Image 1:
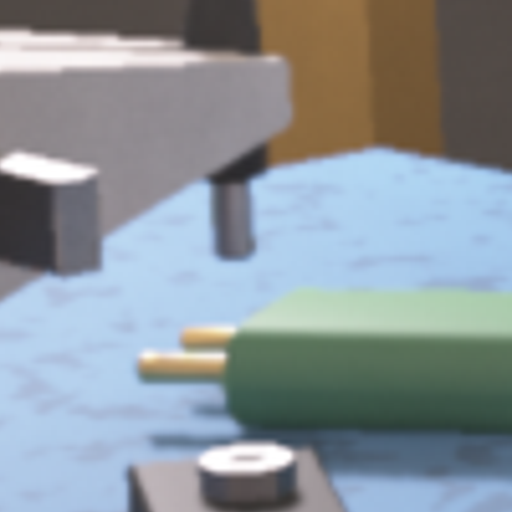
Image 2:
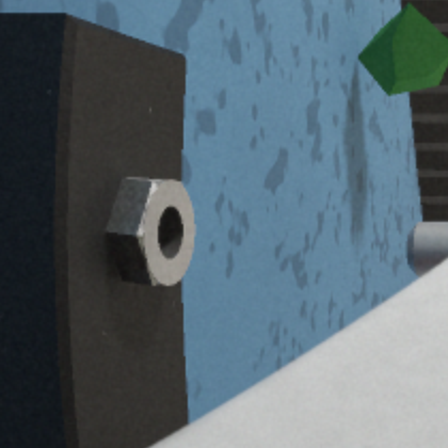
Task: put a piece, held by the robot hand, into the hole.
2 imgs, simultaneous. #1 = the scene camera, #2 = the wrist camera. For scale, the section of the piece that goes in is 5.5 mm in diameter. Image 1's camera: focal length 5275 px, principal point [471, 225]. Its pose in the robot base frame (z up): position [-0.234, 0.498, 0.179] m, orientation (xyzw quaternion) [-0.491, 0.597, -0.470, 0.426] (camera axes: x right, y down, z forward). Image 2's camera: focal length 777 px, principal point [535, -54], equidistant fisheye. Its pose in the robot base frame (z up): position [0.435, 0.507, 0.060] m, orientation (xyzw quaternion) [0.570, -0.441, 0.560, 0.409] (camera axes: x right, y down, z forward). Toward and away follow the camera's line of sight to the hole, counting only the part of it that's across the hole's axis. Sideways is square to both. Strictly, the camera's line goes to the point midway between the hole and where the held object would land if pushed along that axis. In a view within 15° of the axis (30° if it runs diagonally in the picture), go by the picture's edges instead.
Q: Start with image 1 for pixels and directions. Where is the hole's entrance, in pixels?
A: [246, 458]
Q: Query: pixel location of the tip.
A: [234, 258]
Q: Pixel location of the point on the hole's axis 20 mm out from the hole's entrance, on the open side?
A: [237, 307]
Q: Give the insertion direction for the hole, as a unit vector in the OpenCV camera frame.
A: [0.05, 0.98, 0.19]
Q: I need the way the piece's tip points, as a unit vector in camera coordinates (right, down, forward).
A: [0.05, 0.98, 0.19]
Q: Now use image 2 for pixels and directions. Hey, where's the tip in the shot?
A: [410, 249]
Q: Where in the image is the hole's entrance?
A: [170, 232]
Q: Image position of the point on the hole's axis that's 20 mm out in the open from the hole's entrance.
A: [347, 246]
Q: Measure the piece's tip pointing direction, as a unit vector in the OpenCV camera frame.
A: [-1.00, 0.03, 0.04]
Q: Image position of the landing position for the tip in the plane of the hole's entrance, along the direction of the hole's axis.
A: [170, 232]
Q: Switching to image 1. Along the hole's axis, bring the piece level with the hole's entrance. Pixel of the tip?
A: [245, 458]
